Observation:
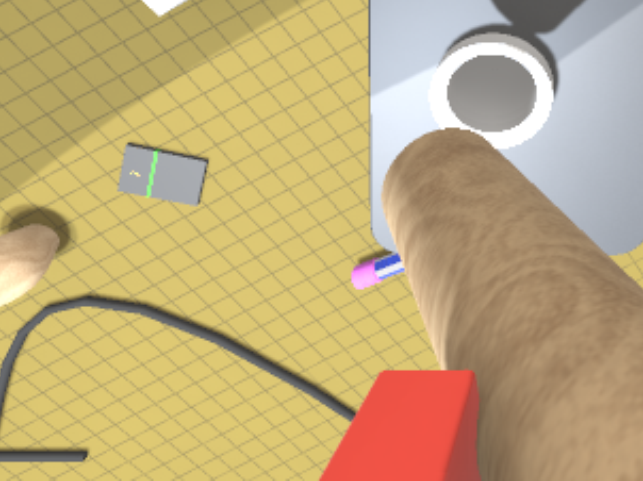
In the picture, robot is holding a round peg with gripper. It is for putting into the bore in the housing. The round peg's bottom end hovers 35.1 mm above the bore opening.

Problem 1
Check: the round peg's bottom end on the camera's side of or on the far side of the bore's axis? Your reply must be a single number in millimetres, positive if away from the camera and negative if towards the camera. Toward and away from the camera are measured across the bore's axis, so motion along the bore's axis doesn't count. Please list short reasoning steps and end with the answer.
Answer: Tip at (444,185), bore at (491,98)
Gap along the axis ≈ 35.1 mm
Pushed straight in, it lands at (476,88)
Its miss has a component of 6.7 px towards the camera
Scale that way ≈ 3.99 px/mm
Offset = 6.7 / 3.99 = 1.7 mm
Answer: -1.7
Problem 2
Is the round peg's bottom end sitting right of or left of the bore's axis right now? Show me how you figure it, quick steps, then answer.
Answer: Tip at (444,185), bore at (491,98)
Gap along the axis ≈ 35.1 mm
Pushed straight in, it lands at (476,88)
Its miss has a component of 16.9 px left
Scale that way ≈ 4.53 px/mm
Offset = 16.9 / 4.53 = 3.7 mm
Answer: Left
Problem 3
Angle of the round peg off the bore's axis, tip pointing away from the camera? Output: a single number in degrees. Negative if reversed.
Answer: 22
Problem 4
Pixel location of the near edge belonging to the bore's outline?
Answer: (503,59)
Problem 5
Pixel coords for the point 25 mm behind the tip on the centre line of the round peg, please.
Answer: (484,245)
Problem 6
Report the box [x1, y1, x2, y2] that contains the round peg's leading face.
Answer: [381, 127, 501, 244]
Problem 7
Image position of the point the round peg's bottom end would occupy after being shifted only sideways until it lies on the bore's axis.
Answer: (464,198)
